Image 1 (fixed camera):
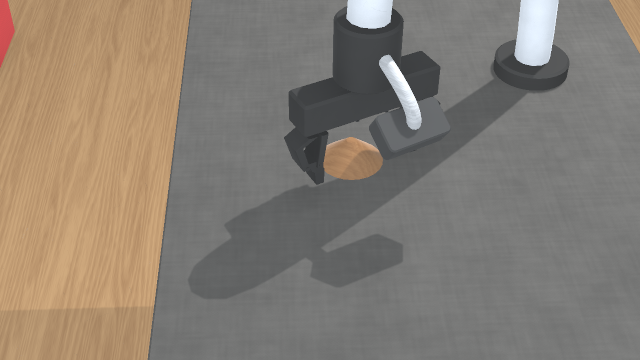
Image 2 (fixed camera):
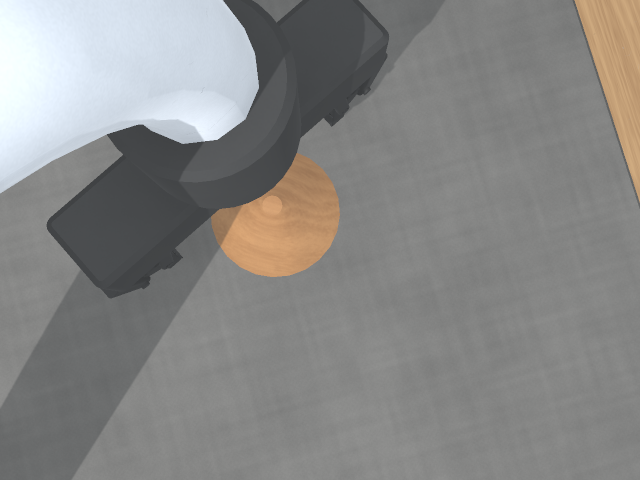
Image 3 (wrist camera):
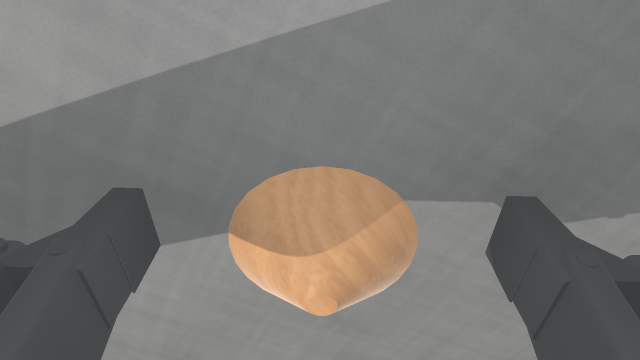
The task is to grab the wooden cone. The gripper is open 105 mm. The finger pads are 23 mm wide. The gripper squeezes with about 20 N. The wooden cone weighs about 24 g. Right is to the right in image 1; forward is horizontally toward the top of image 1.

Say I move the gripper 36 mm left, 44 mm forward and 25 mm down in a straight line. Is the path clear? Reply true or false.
false
